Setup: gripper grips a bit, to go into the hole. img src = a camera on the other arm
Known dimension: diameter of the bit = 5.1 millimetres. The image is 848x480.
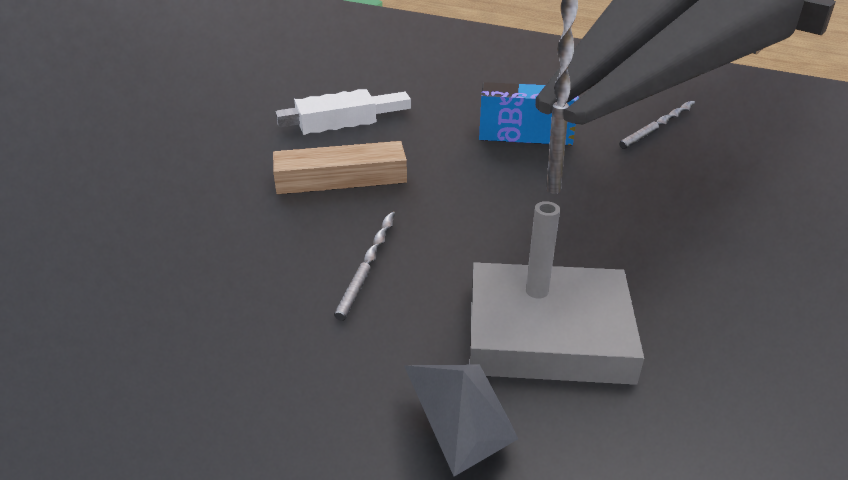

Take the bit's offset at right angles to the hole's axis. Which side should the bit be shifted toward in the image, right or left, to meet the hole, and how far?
Left, 1.3 mm
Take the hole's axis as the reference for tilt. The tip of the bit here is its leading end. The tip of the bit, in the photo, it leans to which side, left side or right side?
right
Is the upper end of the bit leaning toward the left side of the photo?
Yes
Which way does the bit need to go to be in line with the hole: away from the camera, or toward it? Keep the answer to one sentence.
It needs to go away from the camera.
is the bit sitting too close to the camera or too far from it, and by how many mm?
too close to the camera, 3.8 mm
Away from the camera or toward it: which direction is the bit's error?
Toward the camera.
